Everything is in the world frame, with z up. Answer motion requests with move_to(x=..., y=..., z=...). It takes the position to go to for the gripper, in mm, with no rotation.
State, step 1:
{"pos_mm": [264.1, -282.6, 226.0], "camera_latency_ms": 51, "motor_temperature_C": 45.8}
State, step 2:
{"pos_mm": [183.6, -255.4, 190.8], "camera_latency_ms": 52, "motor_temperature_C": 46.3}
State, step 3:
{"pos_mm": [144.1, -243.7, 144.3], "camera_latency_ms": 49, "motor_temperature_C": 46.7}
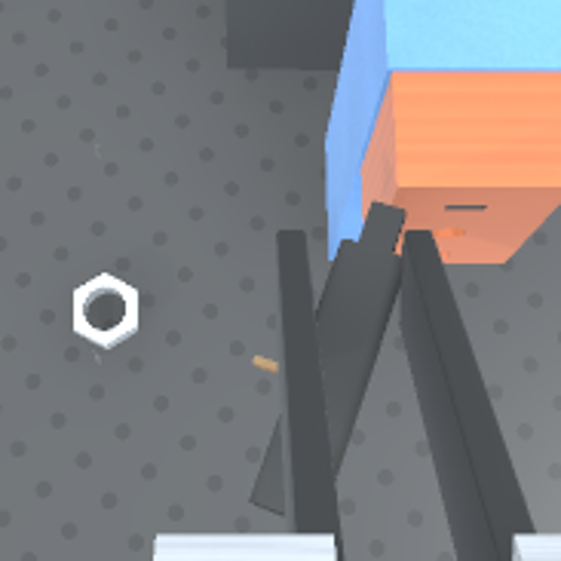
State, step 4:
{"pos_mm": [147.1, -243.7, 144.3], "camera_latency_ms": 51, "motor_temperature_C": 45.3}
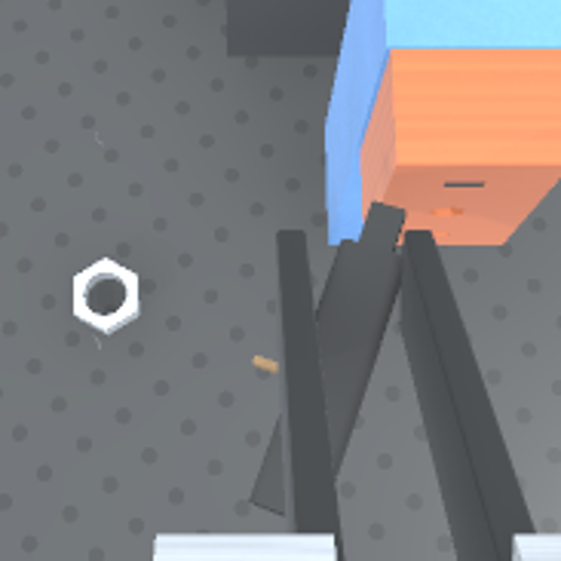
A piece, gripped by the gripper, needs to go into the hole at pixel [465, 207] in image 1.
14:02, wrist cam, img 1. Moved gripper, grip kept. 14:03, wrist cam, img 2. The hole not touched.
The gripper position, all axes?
[147.1, -243.7, 144.3]
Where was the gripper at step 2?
[183.6, -255.4, 190.8]
